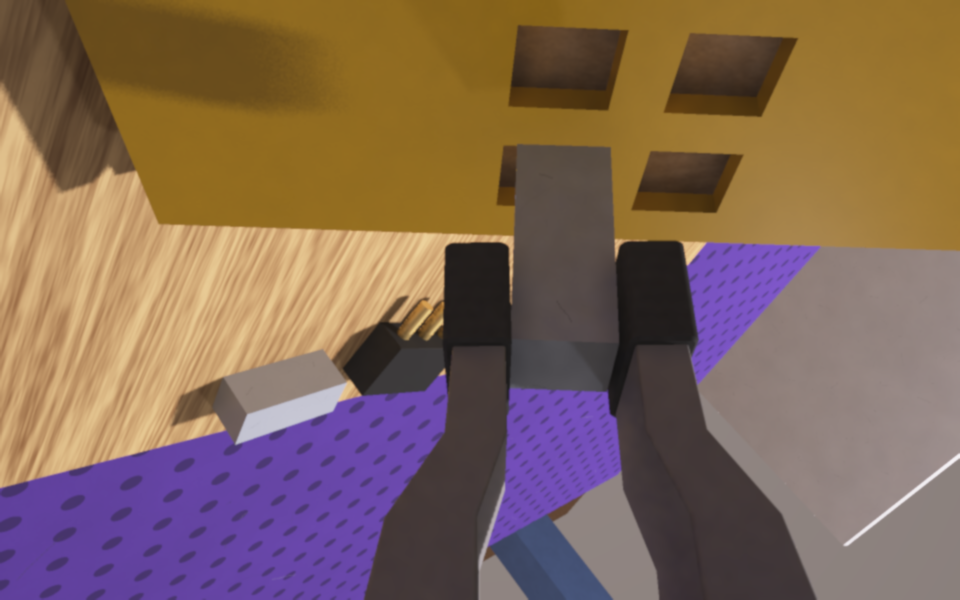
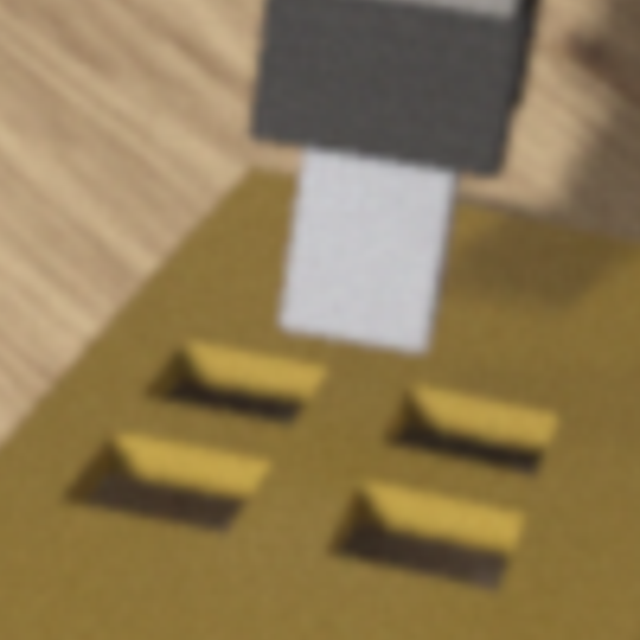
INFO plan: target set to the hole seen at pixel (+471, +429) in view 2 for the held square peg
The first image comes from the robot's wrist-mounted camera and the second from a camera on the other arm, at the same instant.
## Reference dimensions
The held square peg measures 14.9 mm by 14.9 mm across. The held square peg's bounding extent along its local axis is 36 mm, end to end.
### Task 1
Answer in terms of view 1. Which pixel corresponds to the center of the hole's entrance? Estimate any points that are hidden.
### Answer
(565, 70)
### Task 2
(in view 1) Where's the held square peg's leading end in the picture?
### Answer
(560, 176)
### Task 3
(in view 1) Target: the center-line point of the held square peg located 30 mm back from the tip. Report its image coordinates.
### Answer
(560, 330)
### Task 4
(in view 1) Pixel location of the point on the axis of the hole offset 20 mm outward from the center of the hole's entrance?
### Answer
(573, 164)
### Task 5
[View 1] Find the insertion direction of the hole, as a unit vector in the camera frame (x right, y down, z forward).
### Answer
[0.00, -0.84, 0.54]
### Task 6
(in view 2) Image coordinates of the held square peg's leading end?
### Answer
(361, 317)
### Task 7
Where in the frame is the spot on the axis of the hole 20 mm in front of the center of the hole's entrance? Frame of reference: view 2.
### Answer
(500, 259)
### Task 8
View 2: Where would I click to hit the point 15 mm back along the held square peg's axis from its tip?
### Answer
(382, 184)
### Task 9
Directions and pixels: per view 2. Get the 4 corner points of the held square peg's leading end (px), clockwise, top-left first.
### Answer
(304, 285), (438, 308), (423, 351), (281, 327)
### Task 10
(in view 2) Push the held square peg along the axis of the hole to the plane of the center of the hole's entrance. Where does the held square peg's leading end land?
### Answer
(349, 406)
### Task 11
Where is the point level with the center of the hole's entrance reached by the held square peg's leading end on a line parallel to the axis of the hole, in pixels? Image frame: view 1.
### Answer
(557, 129)
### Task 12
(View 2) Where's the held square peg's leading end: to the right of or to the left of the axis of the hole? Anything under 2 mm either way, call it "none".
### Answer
Left
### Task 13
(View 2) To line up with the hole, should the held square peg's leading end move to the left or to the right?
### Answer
Right
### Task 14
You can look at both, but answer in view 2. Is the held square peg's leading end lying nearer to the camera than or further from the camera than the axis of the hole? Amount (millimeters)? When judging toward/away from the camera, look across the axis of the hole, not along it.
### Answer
Further, 1.2 mm
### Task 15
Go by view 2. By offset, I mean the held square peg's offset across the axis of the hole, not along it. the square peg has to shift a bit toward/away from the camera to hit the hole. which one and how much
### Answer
toward, 1.2 mm
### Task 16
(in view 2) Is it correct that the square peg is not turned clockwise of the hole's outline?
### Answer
Yes
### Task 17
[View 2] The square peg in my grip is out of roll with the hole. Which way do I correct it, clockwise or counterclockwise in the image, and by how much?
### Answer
Clockwise, by 4.0°.
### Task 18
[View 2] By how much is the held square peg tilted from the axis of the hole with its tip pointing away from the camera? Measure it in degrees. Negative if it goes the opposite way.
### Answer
-3.1
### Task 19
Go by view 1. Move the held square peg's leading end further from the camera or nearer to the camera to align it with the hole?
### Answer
Nearer
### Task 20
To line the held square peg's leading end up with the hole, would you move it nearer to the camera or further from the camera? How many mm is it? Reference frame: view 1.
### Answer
Nearer, 13.3 mm
